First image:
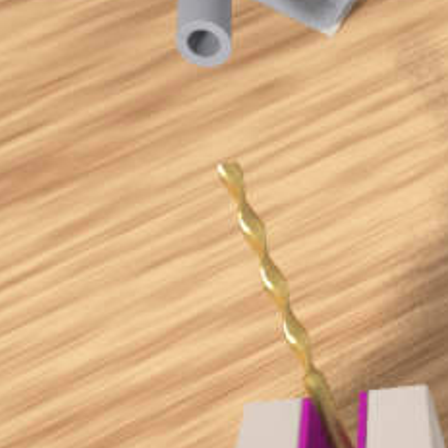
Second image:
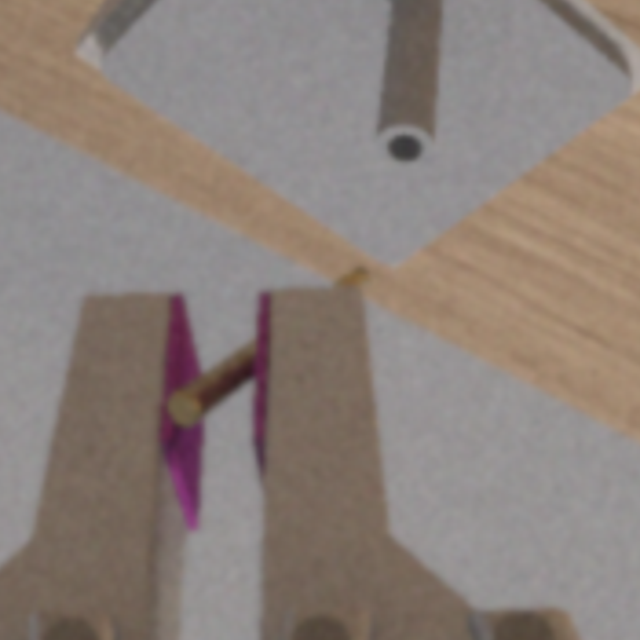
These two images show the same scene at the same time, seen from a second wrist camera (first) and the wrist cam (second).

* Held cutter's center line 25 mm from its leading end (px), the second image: (298, 324)
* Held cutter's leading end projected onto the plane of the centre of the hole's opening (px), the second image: (379, 145)
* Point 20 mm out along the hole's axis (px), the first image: (202, 142)

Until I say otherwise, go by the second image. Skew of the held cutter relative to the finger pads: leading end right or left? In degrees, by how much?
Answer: 15 degrees right
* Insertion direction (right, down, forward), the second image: [0.05, -0.77, 0.64]
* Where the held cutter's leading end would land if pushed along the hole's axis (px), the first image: (227, 42)
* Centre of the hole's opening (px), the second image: (404, 148)
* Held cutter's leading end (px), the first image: (227, 164)
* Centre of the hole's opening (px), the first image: (204, 44)
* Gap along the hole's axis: 24.6 mm
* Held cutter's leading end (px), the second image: (365, 276)
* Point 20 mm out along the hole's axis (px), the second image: (396, 252)

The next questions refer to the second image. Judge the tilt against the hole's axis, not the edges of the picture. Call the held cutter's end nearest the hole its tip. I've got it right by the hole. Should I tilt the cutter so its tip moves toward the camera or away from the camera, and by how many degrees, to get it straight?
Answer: Tip toward the camera, 32°

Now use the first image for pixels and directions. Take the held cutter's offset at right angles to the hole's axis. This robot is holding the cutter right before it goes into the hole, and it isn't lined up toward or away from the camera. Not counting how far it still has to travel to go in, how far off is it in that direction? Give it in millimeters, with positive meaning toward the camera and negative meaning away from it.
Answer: +0.9 mm

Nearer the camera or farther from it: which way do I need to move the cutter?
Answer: Farther from it.
